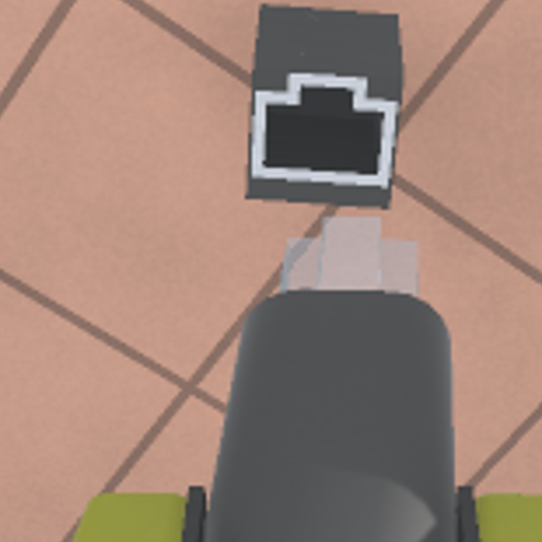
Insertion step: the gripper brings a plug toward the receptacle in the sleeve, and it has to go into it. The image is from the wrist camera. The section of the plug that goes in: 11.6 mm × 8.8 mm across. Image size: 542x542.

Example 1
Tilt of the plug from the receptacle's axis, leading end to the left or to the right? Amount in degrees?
Right, 3°
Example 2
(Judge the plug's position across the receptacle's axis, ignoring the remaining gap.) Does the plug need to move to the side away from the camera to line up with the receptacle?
No
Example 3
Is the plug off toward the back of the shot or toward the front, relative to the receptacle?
Toward the back
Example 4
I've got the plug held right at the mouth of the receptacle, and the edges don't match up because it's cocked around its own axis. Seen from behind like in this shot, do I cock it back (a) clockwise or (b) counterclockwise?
a
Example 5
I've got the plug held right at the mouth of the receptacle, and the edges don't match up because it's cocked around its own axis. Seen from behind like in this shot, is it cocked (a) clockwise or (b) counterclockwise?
b
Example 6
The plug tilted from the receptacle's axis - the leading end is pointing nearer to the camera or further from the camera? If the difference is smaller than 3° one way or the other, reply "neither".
neither
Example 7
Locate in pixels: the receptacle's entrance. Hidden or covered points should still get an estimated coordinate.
[323, 139]
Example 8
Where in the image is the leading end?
[352, 270]
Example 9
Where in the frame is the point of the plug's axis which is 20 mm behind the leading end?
[343, 387]
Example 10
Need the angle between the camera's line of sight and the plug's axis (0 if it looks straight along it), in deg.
28°
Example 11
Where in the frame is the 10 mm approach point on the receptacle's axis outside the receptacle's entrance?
[322, 179]
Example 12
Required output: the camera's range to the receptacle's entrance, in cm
17.1 cm
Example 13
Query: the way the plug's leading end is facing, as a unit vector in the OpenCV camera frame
[0.05, -0.55, 0.84]
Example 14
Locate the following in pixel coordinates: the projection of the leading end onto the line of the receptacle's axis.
[321, 259]
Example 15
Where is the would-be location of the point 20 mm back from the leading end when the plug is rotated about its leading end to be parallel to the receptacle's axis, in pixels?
[354, 387]
